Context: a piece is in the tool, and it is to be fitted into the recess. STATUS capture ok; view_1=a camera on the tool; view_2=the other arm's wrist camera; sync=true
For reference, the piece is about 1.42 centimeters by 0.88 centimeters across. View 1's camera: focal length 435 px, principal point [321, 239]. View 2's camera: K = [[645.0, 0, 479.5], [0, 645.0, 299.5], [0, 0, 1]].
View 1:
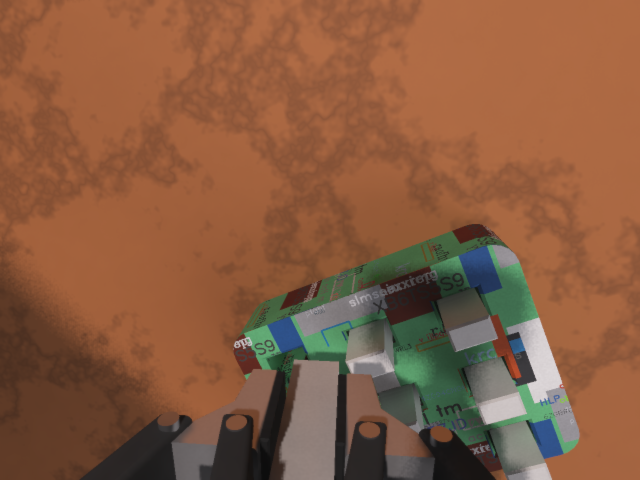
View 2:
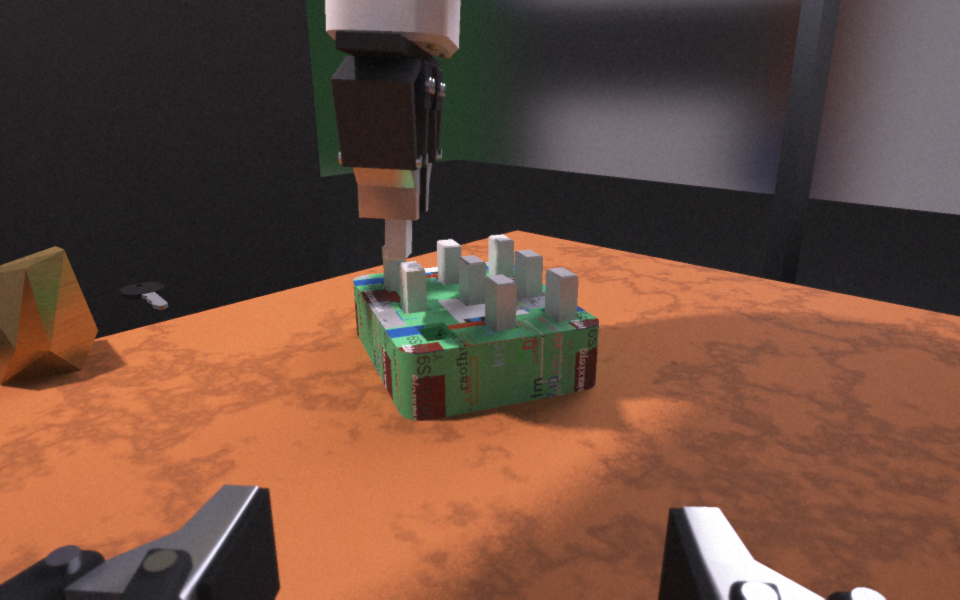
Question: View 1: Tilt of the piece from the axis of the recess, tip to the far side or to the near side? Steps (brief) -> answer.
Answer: If it were straight, the piece would be seen about 34° from end-on
It's seen about 36° from end-on
Its rear end leans 36 - 34 = 2° to the far side, so its tip points to the near side
Final answer: Near side
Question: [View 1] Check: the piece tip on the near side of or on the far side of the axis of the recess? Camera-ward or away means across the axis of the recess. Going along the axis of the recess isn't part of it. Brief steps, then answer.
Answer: View 1: tip at [316, 371], recess at [288, 365]
View 2: tip at [398, 256], recess at [435, 331]
Let g be the gap along the axis, d the offset away from view 1's camera, and s the offset to the right in view 1
s ≈ 9.9 mm
In view 1 it looks -1.4 mm out along the axis: 0.56 g + 0.83 d - 0.04 s = -1.4
In view 2 it looks 32.6 mm out along the axis: 0.93 g - 0.14 d + 0.34 s = 32.6
Solving: g = 28.4 mm, d = -20.4 mm
Final answer: Near side
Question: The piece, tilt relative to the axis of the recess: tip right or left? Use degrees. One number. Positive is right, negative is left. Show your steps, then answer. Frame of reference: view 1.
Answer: Tip at [316, 371]
30 mm back along its center line: [307, 443]
If it were straight, that would be at [300, 438]
The difference has a component of 8.4 px right
At about 3.96 px/mm, that's 8.4 / 3.96 = 2.1 mm
Its rear end leans asin(2.1 / 30) = 4° that way, so its tip points left
Final answer: -4
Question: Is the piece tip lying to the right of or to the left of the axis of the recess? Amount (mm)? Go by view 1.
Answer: 9.9 mm right
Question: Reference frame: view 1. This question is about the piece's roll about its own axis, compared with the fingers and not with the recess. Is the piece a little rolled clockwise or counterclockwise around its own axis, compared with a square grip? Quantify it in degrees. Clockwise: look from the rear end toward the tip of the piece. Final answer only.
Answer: 0 deg
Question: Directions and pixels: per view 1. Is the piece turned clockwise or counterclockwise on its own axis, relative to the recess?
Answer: Clockwise
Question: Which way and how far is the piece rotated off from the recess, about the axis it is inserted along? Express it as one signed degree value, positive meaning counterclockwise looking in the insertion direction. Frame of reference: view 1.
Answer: -25°
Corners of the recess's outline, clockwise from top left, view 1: [265, 360], [301, 348], [312, 371], [276, 382]
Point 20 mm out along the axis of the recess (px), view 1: [277, 397]
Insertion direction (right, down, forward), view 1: [0.12, -0.28, 0.95]
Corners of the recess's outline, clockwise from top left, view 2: [417, 326], [441, 323], [453, 336], [428, 340]
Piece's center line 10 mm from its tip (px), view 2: [398, 233]
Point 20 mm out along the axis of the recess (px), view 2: [434, 286]
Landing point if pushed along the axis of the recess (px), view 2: [401, 318]
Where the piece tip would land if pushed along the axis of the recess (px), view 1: [326, 329]
